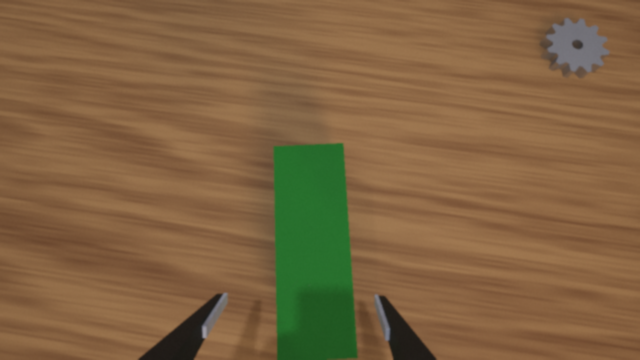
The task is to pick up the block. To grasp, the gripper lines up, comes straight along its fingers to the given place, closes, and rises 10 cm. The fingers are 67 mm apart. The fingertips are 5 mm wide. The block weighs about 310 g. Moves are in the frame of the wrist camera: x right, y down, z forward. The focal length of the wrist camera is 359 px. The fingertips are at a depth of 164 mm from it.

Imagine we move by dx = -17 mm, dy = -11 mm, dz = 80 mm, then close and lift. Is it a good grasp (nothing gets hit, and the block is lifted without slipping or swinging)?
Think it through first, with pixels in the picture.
Open fingertips: (232, 242) and (331, 243)
Their height above the table: 31 mm
Way in: a finger hits the block at (334, 263).
Answer: No.
